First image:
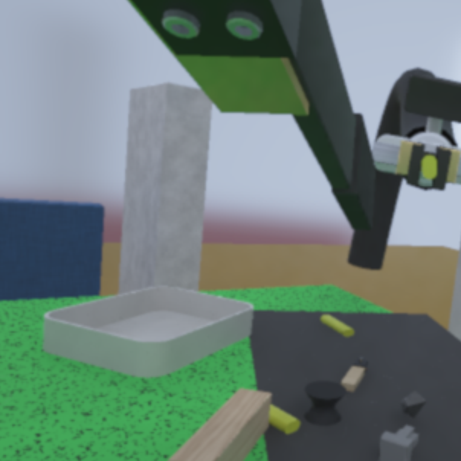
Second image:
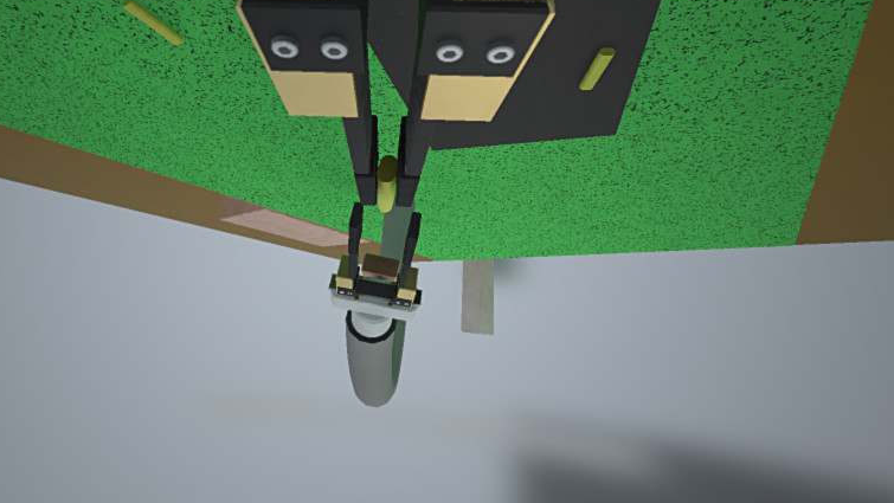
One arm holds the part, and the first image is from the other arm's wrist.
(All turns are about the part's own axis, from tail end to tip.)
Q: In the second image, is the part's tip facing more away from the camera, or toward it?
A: away
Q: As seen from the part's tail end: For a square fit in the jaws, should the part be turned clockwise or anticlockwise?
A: anticlockwise
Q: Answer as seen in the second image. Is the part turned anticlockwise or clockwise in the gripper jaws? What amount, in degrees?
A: clockwise, 11.9°
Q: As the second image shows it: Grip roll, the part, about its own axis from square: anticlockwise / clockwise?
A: clockwise
